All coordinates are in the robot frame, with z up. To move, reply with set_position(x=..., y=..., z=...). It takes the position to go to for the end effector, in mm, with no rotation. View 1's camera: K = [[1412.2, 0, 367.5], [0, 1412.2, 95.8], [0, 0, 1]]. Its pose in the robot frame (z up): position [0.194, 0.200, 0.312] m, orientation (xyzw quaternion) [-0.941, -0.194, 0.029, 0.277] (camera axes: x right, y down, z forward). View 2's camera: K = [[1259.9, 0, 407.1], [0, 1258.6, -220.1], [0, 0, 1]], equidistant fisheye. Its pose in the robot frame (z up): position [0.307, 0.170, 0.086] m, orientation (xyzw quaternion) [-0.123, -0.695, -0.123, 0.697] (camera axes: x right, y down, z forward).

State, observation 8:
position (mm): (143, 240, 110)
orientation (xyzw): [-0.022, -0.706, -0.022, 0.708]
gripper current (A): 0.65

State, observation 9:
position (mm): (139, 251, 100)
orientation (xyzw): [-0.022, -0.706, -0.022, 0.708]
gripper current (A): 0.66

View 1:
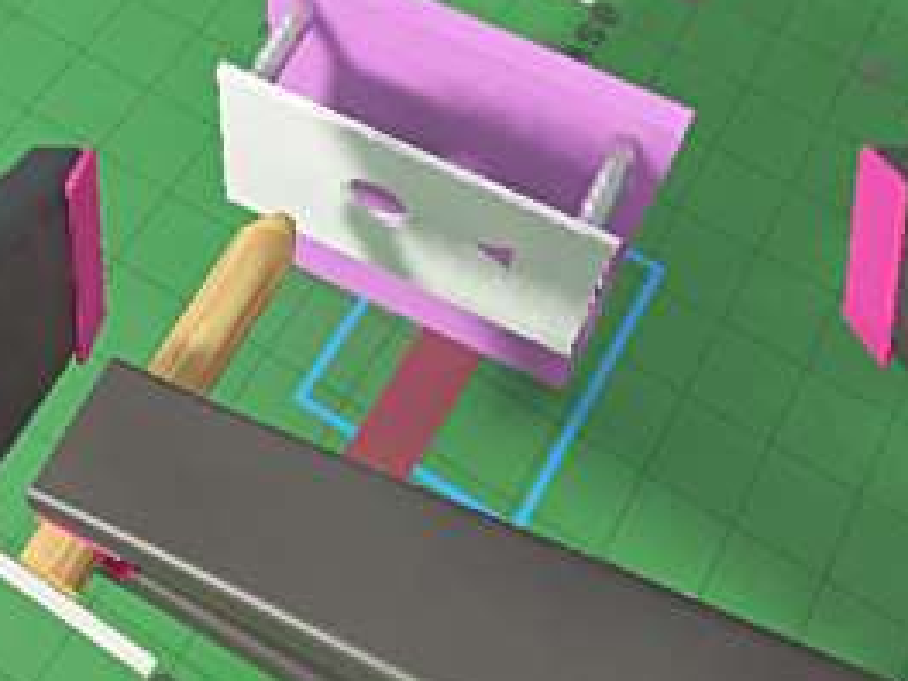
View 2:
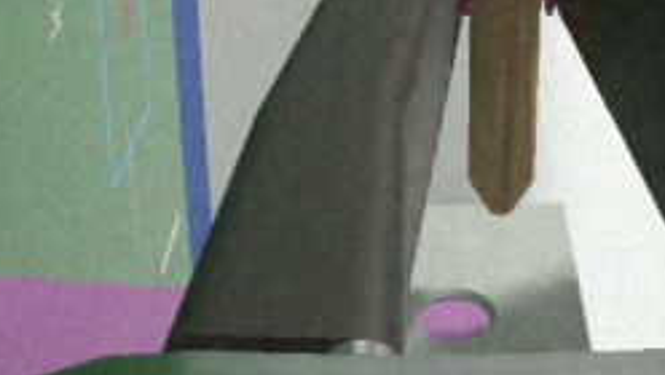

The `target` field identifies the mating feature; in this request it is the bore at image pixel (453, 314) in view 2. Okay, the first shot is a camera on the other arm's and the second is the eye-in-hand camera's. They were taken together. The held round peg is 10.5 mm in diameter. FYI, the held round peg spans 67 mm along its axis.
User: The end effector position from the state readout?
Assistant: (139, 251, 100)
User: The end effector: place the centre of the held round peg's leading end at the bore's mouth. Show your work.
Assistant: Now at (139, 251, 100)
Move by (11, 12, -7)
x: 139 + 11 = 150
y: 251 + 12 = 263
z: 100 - 7 = 93
So: set_position(x=150, y=263, z=93)
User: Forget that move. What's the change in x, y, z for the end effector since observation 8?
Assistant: (-4, 11, -10)
